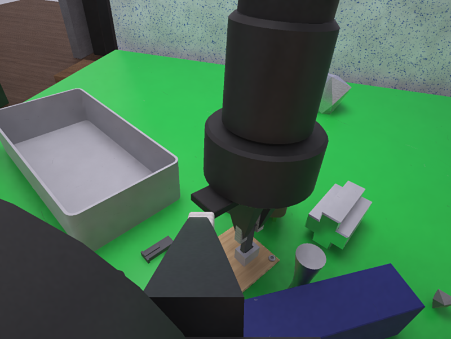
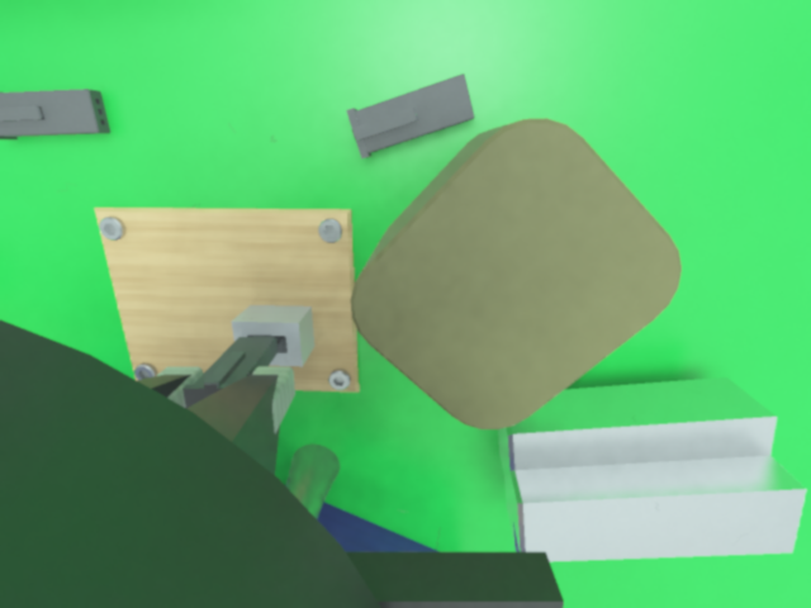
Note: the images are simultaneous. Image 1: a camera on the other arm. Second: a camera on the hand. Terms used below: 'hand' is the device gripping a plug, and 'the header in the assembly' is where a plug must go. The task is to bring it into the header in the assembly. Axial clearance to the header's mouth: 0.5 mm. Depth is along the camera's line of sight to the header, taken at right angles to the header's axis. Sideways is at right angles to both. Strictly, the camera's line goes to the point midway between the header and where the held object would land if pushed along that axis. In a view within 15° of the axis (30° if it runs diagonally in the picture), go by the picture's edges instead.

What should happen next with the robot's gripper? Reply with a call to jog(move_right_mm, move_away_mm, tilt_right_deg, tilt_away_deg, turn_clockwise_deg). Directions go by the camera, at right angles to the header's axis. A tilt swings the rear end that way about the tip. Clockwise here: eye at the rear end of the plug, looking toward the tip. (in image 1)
jog(1.4, 1.8, 0, -5, 1)
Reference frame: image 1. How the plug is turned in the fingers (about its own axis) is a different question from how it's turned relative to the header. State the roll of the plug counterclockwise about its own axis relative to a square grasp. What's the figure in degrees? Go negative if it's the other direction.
1
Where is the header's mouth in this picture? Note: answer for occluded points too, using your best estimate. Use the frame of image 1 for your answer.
(247, 248)
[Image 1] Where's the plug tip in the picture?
(245, 249)
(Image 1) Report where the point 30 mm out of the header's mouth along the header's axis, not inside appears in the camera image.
(251, 226)
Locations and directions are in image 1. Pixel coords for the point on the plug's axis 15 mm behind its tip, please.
(247, 237)
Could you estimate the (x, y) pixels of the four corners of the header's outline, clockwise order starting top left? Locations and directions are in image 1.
(241, 249), (249, 242), (253, 246), (245, 253)
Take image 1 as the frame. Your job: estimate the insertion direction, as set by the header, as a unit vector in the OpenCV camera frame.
[-0.05, 0.77, 0.63]
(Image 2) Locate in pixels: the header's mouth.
(267, 344)
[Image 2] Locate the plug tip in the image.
(258, 344)
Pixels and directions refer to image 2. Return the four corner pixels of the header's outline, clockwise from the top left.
(246, 334), (286, 335), (287, 353), (249, 352)
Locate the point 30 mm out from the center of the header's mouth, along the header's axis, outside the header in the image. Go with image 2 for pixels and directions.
(215, 404)
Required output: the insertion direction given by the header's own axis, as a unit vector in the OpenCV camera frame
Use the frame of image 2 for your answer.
[0.07, -0.34, 0.94]
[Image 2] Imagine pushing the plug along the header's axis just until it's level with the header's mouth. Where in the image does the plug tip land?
(259, 343)
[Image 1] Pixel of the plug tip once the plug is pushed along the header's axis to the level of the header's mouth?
(245, 249)
